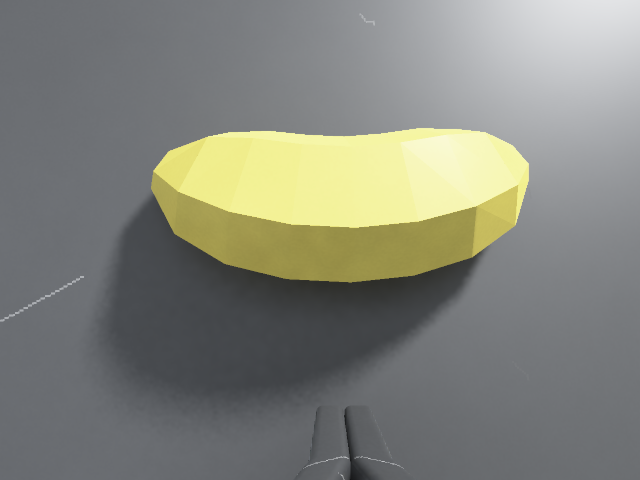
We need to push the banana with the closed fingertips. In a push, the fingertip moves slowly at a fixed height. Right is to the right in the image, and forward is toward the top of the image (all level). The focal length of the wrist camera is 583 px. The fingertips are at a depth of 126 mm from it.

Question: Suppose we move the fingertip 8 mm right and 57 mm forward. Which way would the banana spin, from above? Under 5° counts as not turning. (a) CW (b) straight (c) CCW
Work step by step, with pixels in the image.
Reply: The push goes from (342, 454) to (372, 202).
In the image, it goes mostly up.
The center of mass is at (346, 197).
The push's line passes right of the center of mass.
Pushing up, right of the center of mass, turns it counterclockwise.
Answer: c
